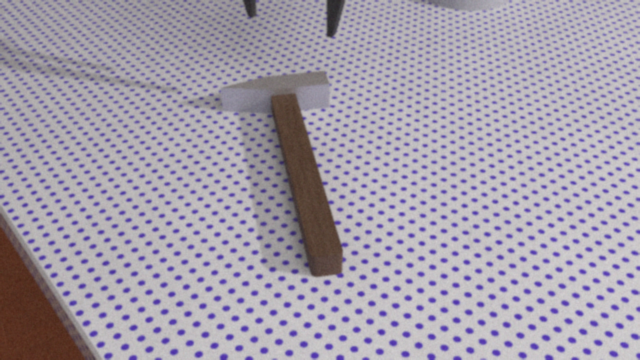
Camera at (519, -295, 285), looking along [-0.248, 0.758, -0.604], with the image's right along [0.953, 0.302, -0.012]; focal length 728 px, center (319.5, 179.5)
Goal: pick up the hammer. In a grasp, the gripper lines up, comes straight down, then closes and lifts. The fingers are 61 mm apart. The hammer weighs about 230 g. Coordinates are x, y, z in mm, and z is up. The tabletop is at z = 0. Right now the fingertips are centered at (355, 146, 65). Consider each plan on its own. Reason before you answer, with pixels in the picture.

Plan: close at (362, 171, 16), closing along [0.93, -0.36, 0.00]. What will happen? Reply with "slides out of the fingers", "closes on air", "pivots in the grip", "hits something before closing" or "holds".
Open fingertips: (281, 60) and (344, 84)
Their height above the table: 16 mm
Way in: clear.
The fingers overlap it by 4 mm from their tips.
They meet a corner or a slope.
That's too steep for friction to hold.
Answer: slides out of the fingers

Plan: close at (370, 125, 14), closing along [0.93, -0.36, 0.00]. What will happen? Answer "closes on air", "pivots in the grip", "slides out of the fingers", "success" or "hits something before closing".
Open fingertips: (270, 92) and (336, 119)
Their height above the table: 14 mm
Way in: a finger hits the hammer at (267, 87).
Answer: hits something before closing

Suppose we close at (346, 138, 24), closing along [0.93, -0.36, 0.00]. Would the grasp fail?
Open fingertips: (246, 68) and (309, 93)
Their height above the table: 24 mm
Way in: clear.
Between the pads: nothing. They close 4 mm short of it.
Answer: Yes

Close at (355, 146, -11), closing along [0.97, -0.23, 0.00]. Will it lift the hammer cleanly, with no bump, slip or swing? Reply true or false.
Open fingertips: (261, 108) and (328, 129)
Their height above the table: -11 mm
Way in: a finger hits the table at (330, 115).
Answer: false

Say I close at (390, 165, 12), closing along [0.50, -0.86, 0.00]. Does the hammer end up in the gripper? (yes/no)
Open fingertips: (335, 66) and (355, 106)
Their height above the table: 12 mm
Way in: clear.
Between the pads: nothing. They close 10 mm to the side of it.
Answer: no

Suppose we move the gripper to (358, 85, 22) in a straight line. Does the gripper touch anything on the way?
Path of the gripper's tip: (290, 25) to (267, 122)
Height above the table: 65 mm to 22 mm
Nothing is in the way.
Answer: No
